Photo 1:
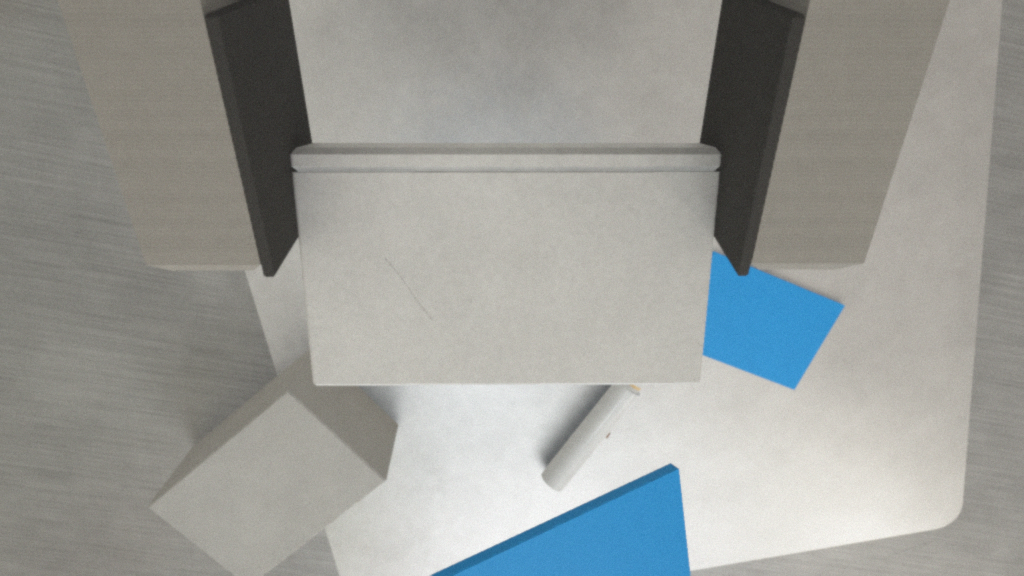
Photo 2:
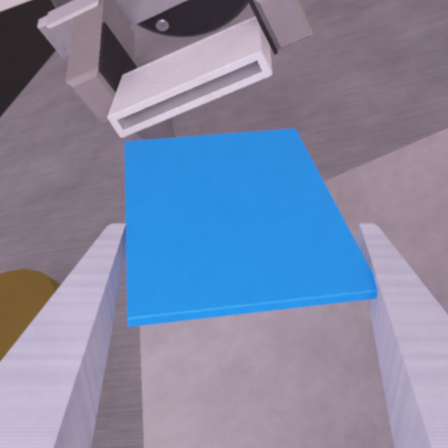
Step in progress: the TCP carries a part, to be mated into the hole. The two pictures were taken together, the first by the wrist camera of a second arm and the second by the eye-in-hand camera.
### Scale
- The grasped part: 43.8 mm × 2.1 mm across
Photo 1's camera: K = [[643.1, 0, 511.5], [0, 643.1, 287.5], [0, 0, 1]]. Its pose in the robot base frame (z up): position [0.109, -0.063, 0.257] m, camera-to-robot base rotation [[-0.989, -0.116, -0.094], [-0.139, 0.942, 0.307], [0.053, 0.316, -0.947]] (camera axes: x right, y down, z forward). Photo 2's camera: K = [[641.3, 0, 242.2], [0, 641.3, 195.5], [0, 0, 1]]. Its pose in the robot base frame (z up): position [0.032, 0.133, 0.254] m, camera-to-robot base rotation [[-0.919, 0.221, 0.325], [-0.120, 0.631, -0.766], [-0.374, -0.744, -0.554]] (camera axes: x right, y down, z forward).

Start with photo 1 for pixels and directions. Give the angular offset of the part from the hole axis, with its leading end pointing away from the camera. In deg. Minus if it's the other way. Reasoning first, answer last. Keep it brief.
Leading end at (557, 519)
10 mm back along its center line: (567, 573)
If it were straight, that would be at (556, 574)
The difference has a component of 0.9 px farther from the camera
At about 4.67 px/mm, that's 0.9 / 4.67 = 0.2 mm
Its tail end leans asin(0.2 / 10) = 1° that way, so its leading end points closer to the camera
Answer: -1
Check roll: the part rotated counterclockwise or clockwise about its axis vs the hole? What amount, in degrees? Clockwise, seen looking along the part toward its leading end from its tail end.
25 degrees clockwise
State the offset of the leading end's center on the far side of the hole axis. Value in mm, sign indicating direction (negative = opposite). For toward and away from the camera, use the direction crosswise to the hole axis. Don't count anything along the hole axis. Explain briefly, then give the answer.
Photo 1: leading end at (557, 519), hole at (507, 372)
Photo 2: leading end at (211, 138), hole at (187, 96)
Let g be the gap along the axis, d the offset away from photo 1's camera, and s the offset to the right in photo 1
s ≈ 7.4 mm
In photo 1 it looks 21.9 mm out along the axis: 0.91 g - 0.42 d + 0.02 s = 21.9
In photo 2 it looks 9.3 mm out along the axis: 0.45 g + 0.7 d - 0.55 s = 9.3
Solving: g = 25.2 mm, d = 2.9 mm
Answer: 2.9
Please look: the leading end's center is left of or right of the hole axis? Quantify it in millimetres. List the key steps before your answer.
Leading end at (557, 519), hole at (507, 372)
Gap along the axis ≈ 25.2 mm
Pushed straight in, it lands at (561, 365)
Its miss has a component of 54.3 px right
Scale that way ≈ 7.34 px/mm
Offset = 54.3 / 7.34 = 7.4 mm
Answer: 7.4 mm right
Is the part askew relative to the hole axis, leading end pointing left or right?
Left
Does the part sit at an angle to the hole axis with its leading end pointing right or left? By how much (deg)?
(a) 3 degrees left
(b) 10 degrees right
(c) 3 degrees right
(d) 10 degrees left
d
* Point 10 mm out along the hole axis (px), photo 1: (507, 438)
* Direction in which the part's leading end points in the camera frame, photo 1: [-0.17, -0.94, -0.30]
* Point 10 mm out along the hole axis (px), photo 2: (185, 113)
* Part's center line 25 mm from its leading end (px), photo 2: (225, 187)
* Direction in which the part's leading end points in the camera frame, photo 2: [-0.16, -0.52, 0.84]
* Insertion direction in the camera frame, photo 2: [0.00, -0.58, 0.82]
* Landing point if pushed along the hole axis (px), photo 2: (215, 94)
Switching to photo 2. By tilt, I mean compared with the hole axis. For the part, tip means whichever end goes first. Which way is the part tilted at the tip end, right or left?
Left
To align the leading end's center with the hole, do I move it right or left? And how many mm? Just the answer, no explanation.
7.6 mm left
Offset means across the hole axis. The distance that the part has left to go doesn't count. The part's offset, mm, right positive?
7.6 mm
